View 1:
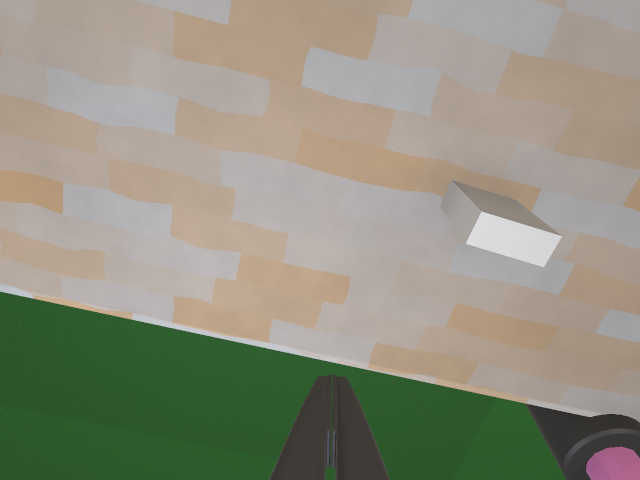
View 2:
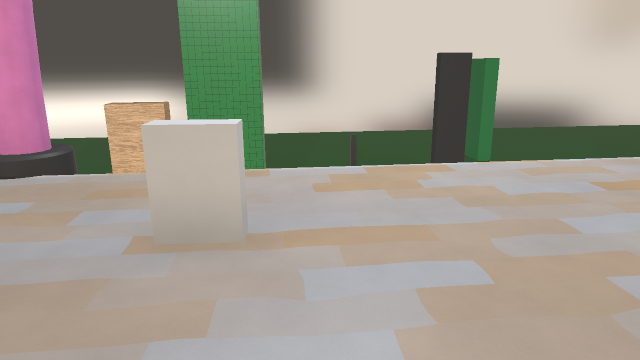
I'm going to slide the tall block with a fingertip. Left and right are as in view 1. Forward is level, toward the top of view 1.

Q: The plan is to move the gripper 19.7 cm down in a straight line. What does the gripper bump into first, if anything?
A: Nothing
